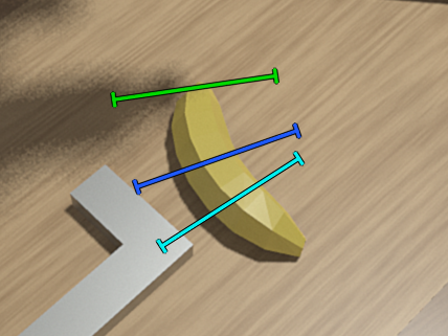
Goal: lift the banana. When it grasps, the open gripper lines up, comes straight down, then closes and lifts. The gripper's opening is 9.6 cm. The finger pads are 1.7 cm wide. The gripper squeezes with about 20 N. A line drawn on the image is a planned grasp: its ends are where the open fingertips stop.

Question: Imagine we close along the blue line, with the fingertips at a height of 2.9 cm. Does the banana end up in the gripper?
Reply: No.
